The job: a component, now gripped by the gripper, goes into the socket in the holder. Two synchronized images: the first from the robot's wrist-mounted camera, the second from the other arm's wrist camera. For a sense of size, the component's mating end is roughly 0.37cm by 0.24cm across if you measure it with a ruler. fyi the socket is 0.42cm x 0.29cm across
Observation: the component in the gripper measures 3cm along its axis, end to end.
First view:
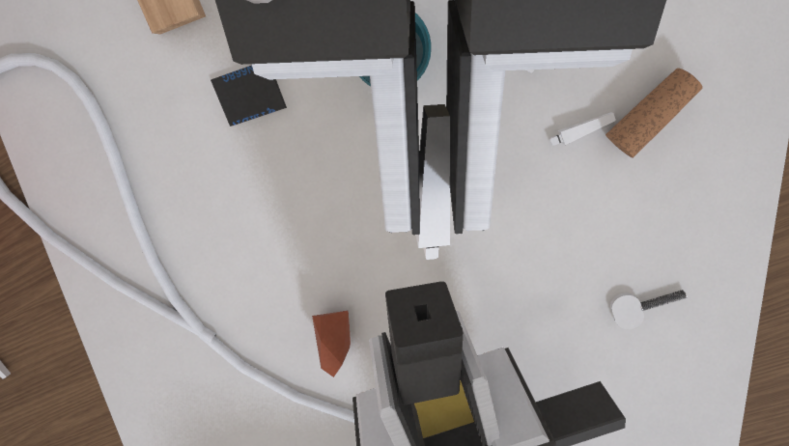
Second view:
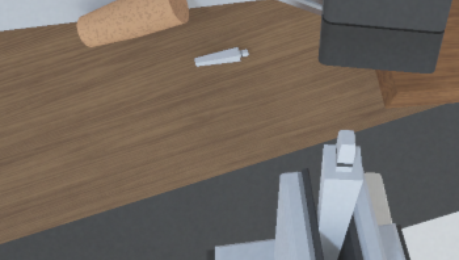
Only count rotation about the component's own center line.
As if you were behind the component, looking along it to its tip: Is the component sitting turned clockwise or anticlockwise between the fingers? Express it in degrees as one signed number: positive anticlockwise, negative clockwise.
9
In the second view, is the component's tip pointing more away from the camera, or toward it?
Toward
